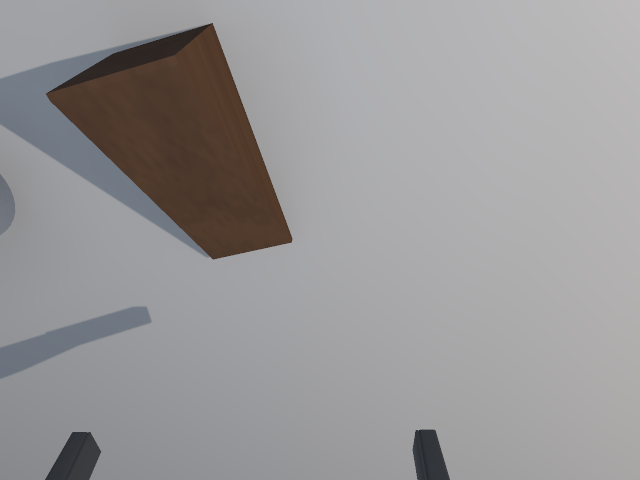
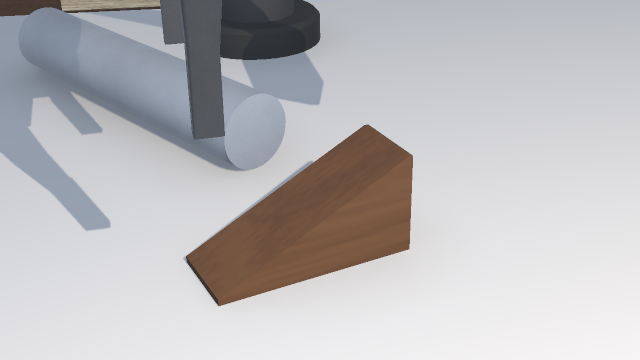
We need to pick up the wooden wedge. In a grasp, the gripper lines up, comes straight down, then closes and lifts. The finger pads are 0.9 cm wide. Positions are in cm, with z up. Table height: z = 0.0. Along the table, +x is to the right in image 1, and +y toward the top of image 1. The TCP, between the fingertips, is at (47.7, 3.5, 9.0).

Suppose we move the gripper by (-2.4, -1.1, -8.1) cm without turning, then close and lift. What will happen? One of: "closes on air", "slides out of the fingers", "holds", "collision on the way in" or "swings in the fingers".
closes on air
